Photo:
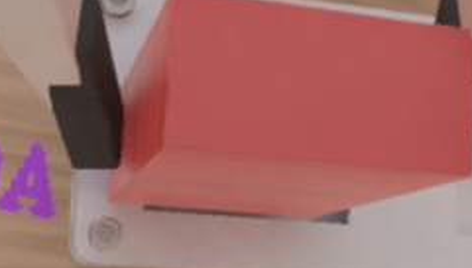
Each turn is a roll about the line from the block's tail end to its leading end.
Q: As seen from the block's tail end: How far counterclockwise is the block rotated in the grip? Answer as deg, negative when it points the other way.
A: -2.6
